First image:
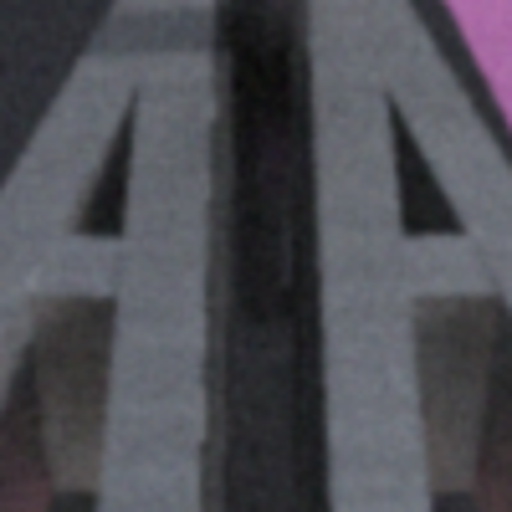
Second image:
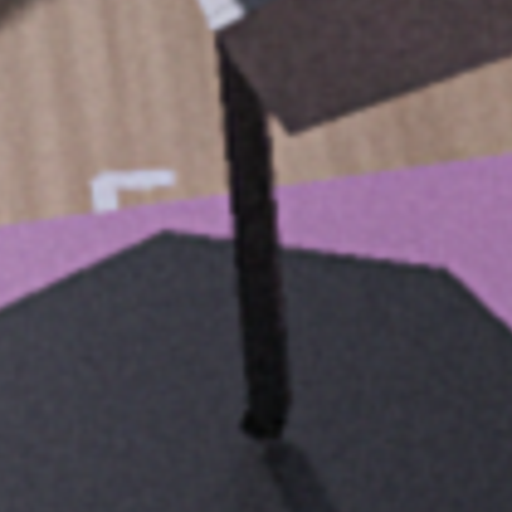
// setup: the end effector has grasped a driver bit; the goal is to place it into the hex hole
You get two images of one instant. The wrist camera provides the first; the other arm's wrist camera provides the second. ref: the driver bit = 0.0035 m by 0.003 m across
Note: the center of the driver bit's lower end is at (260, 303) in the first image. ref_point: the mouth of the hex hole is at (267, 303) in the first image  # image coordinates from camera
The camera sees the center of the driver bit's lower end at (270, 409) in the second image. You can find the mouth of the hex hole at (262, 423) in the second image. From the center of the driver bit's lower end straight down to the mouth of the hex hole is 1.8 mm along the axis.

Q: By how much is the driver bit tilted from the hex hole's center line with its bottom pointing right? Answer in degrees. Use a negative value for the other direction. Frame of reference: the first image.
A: -5.2

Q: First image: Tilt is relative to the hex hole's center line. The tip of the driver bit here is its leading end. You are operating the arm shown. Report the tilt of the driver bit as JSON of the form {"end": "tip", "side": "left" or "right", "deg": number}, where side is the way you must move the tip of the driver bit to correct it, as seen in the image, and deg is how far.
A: {"end": "tip", "side": "right", "deg": 5.2}

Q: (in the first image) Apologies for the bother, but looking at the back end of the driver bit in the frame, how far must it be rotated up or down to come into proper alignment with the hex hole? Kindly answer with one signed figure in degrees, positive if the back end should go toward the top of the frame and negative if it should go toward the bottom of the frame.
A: -5.8°

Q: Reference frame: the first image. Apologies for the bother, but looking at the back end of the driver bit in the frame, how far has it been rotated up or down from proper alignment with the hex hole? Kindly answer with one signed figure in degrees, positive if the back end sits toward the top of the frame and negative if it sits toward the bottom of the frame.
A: +5.8°

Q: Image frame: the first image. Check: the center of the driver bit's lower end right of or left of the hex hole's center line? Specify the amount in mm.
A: 0 mm

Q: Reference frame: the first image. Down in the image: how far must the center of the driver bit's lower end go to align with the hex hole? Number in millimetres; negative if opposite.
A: 0
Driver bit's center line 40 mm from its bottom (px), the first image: (261, 48)
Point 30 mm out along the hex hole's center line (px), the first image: (222, 185)
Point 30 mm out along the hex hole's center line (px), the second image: (287, 123)
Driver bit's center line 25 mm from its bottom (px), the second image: (248, 147)
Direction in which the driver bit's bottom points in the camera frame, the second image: [0.14, 0.65, 0.75]
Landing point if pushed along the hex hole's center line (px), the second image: (269, 426)
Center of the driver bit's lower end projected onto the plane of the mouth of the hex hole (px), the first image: (262, 309)

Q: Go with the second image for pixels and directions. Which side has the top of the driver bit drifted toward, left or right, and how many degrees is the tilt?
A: Left, 7.1°

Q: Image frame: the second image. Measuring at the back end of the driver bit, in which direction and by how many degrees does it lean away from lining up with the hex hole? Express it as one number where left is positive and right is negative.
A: +7.1°
